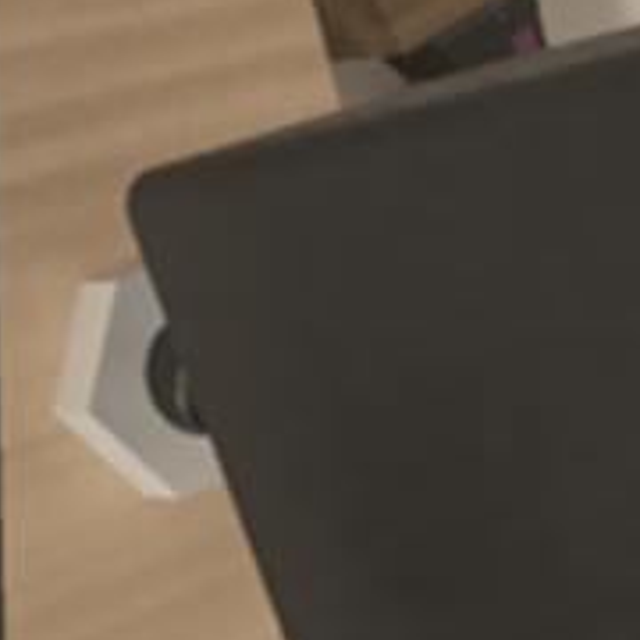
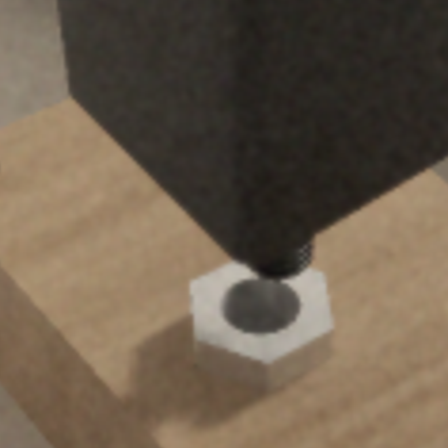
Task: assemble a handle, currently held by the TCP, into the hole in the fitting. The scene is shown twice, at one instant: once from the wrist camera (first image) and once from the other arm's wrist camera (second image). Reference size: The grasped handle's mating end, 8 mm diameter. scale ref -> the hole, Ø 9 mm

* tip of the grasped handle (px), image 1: [227, 383]
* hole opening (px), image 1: [207, 370]
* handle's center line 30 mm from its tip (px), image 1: [523, 340]
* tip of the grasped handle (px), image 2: [277, 254]
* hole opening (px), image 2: [260, 305]
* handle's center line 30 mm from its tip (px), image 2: [279, 29]
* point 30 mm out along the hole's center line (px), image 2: [259, 74]
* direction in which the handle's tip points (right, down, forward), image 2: [0.02, 0.51, 0.86]
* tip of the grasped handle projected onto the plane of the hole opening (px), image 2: [276, 296]
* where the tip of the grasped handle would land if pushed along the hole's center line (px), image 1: [177, 382]
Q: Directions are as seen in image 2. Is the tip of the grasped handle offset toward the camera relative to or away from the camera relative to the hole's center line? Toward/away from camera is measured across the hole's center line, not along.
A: away
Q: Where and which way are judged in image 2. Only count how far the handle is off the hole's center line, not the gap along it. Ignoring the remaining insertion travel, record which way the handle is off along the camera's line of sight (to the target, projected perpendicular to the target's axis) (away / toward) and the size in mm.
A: Away, 1 mm
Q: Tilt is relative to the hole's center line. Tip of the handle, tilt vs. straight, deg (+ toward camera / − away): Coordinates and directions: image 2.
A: -6°
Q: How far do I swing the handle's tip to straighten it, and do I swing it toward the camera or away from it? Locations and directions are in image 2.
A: 6°, toward the camera
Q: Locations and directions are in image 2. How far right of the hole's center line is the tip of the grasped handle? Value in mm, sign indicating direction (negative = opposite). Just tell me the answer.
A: 2
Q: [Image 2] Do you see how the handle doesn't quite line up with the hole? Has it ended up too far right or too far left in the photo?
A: It's ended up too far right.
